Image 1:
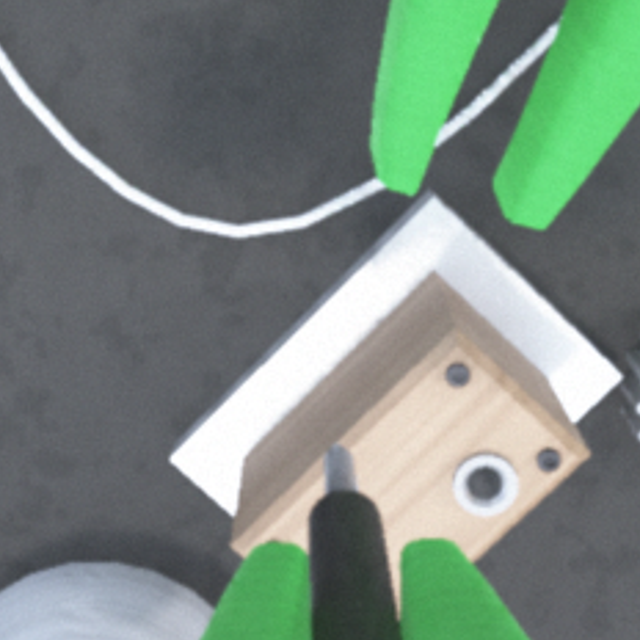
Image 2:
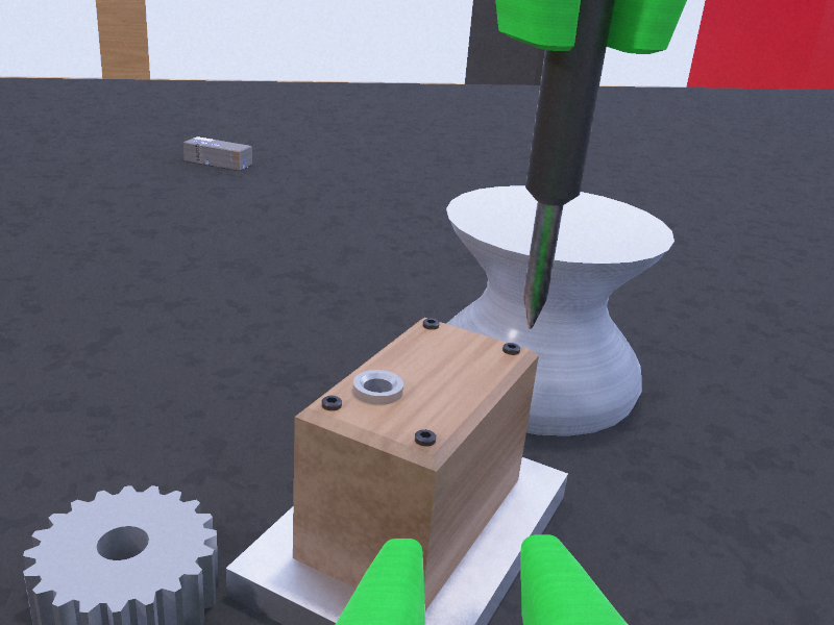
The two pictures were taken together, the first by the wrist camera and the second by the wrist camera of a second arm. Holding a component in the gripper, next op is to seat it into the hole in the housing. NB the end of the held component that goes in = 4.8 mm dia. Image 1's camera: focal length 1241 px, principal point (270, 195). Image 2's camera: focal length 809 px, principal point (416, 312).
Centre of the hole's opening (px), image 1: (485, 486)
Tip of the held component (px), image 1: (337, 445)
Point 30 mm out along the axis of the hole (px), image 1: (514, 572)
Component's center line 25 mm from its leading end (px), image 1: (343, 512)
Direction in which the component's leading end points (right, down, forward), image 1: [0.02, -0.16, 0.99]
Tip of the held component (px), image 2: (530, 328)
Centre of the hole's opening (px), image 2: (378, 382)
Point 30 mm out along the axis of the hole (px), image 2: (387, 254)
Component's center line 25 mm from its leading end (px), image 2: (549, 210)
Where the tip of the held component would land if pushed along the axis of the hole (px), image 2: (517, 411)
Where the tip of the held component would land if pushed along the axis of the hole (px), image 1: (334, 399)
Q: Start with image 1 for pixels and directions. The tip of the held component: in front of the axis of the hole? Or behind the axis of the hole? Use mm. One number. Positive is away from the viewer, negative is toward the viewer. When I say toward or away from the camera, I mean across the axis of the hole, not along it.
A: -20.7
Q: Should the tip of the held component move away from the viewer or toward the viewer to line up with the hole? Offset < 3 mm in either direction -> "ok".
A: Away
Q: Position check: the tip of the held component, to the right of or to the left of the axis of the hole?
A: Left
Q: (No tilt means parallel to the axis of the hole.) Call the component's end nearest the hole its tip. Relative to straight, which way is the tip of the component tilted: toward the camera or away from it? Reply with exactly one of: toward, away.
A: away
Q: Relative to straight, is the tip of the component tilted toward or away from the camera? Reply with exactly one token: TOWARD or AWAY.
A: AWAY
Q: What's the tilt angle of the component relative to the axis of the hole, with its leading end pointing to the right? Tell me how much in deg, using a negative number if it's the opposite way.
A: -1
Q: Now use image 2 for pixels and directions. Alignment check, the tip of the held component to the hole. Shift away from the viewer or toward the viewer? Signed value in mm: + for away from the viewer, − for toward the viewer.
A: 5.2
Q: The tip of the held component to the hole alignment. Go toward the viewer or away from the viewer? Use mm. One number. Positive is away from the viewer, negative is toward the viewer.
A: 5.2
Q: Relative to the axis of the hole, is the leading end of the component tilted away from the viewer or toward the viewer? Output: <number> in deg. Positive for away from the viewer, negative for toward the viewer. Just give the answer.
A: 2
